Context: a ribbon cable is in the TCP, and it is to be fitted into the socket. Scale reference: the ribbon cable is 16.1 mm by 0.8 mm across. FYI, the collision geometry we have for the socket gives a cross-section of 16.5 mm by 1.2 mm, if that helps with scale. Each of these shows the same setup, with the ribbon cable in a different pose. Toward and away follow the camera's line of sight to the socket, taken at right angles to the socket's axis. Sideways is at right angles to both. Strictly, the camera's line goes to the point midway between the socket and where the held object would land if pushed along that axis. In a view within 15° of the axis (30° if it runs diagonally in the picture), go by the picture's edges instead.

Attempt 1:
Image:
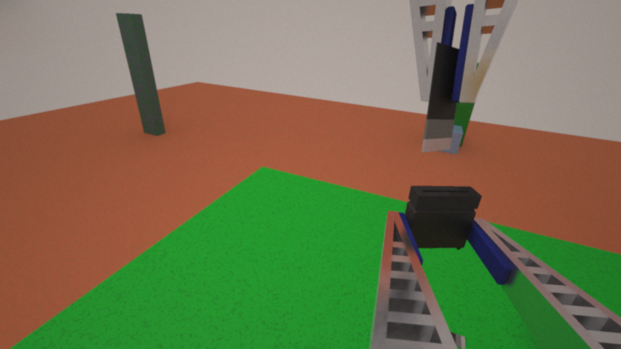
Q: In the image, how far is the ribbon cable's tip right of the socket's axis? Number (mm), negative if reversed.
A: -6

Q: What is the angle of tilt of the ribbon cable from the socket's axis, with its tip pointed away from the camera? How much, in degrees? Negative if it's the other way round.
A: -10.8

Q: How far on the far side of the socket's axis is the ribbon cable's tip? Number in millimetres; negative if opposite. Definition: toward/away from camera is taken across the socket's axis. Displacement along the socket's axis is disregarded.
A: -4

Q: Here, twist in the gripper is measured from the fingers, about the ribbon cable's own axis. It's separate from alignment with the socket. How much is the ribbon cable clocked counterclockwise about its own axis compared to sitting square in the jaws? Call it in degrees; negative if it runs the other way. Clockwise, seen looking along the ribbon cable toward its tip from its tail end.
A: -21.3
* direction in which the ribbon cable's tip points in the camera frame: [-0.05, 0.97, 0.23]

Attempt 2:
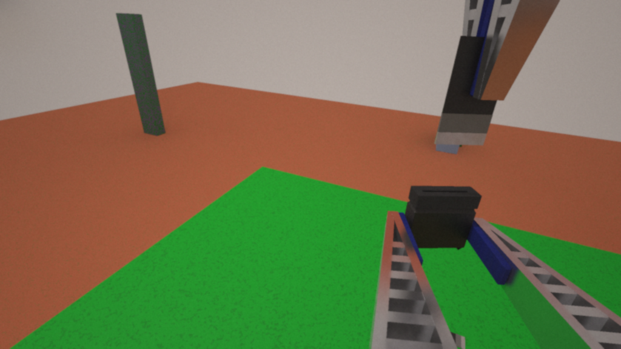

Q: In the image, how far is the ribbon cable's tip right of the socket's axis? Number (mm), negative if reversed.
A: 0

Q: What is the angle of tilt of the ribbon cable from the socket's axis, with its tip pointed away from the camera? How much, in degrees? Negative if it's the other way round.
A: 0.0

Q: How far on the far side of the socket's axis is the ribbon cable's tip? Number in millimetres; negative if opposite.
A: 0

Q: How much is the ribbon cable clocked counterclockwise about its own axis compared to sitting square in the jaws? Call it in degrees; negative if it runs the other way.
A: 0.0
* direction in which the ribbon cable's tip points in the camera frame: [-0.05, 0.90, 0.43]

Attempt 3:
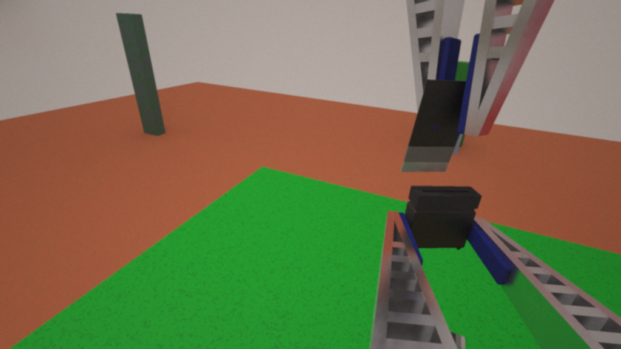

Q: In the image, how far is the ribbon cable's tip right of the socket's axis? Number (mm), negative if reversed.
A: -9

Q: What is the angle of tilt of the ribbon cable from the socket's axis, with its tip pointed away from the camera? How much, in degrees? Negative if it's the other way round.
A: 7.6

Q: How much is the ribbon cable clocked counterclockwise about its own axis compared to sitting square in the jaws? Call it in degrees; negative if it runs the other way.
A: -33.0
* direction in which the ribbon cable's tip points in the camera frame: [-0.06, 0.83, 0.56]

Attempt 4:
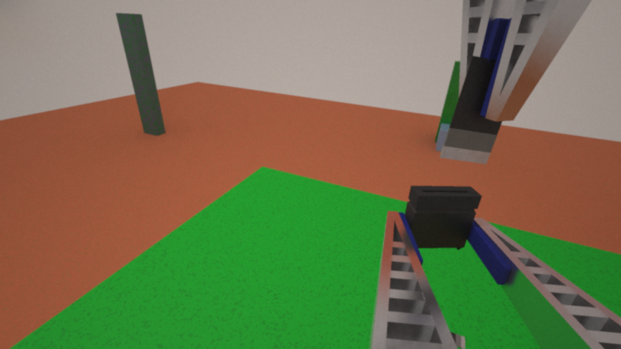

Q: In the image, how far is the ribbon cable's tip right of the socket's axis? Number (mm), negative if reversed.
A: 3

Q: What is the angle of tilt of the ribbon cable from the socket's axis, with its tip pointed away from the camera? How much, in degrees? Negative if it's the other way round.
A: -7.3

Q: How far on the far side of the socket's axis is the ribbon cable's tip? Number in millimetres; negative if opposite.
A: 1

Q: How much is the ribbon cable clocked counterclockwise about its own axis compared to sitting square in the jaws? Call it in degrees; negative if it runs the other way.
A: -16.8
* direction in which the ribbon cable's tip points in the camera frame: [-0.15, 0.93, 0.34]

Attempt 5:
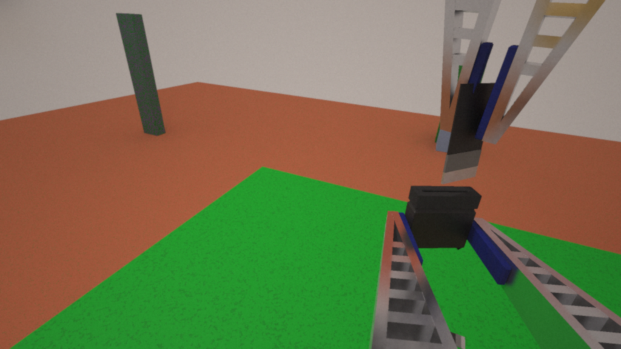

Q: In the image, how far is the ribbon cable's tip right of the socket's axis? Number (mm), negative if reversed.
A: 3

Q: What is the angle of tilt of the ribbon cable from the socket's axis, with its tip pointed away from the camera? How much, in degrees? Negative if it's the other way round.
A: -2.7

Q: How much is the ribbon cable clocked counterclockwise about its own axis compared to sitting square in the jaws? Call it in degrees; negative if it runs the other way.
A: -26.9
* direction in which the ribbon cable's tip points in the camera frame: [-0.01, 0.93, 0.36]

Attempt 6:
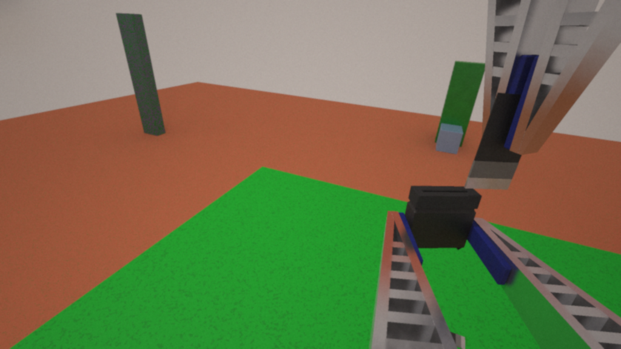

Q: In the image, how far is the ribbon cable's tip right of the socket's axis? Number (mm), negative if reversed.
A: 12

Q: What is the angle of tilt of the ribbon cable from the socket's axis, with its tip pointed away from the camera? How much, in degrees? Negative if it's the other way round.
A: -2.7

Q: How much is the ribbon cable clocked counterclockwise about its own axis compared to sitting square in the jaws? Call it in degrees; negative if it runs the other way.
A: -13.2
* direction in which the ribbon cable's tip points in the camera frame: [-0.10, 0.91, 0.40]

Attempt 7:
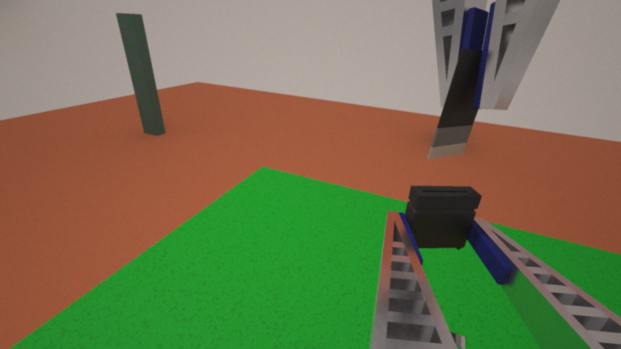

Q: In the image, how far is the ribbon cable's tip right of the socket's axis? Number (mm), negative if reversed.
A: -3

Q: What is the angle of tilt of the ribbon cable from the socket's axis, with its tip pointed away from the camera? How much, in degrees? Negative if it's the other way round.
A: 0.1

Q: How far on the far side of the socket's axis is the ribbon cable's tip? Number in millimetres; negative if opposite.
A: -4

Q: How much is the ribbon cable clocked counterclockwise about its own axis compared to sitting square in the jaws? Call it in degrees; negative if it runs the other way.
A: -2.4
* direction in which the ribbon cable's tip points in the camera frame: [-0.10, 0.89, 0.45]

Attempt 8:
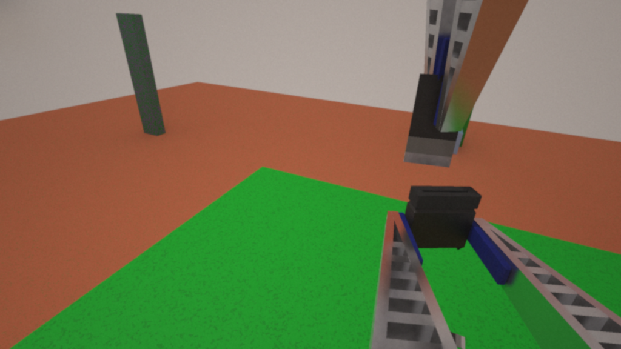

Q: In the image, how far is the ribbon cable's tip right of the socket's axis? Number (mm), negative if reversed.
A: -9

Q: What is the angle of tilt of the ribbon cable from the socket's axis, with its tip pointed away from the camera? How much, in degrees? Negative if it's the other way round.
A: -1.0

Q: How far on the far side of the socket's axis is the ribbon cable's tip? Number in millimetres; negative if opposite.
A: 6

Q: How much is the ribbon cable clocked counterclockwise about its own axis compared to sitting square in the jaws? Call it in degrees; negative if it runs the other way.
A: -17.0
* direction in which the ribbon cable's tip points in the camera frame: [-0.04, 0.91, 0.41]
